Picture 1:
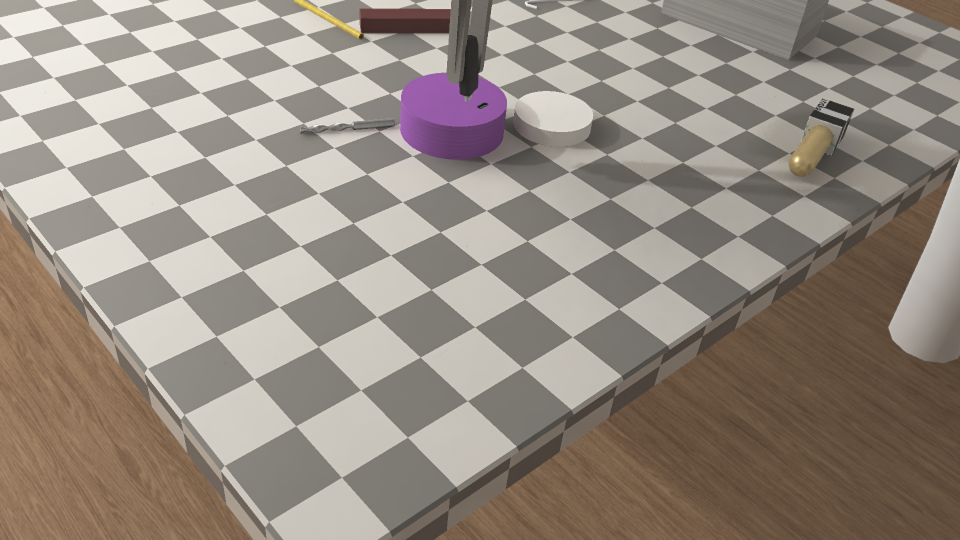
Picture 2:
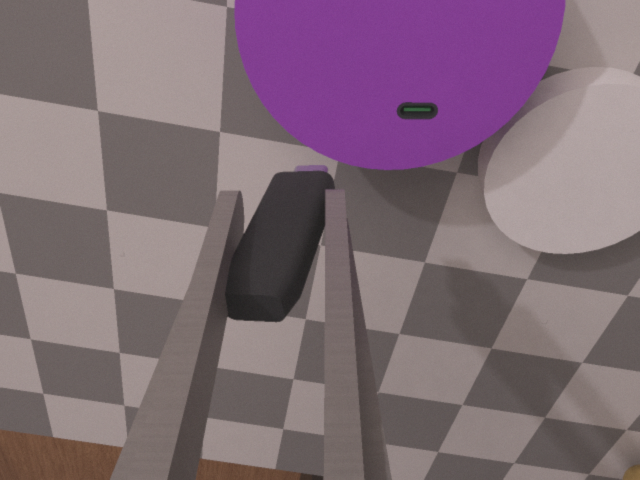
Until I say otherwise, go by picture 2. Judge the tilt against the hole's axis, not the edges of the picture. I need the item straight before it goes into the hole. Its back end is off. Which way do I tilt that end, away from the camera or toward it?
Toward the camera.

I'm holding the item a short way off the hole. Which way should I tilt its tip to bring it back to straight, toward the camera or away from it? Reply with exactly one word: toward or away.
away

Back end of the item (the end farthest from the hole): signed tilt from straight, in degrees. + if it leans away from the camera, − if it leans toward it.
2°

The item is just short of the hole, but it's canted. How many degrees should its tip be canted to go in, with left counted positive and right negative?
+9°

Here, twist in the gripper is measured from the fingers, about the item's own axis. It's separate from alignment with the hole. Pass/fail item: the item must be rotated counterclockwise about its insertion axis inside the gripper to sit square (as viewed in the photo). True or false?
False

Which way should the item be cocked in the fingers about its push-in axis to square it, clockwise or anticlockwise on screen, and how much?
clockwise, 9°

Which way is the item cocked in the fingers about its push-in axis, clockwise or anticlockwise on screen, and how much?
anticlockwise, 9°

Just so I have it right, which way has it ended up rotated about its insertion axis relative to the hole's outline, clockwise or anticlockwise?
Anticlockwise

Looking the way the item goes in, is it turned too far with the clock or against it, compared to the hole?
Against it

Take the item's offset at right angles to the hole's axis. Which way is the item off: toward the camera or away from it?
Away from the camera, 5.7 mm.

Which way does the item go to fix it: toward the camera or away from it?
Toward the camera, 5.7 mm.

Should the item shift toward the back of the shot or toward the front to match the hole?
Toward the front

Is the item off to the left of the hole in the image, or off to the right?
It's off to the left.

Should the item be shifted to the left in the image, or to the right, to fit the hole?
It should be shifted to the right.

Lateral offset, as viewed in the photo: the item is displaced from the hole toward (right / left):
Left
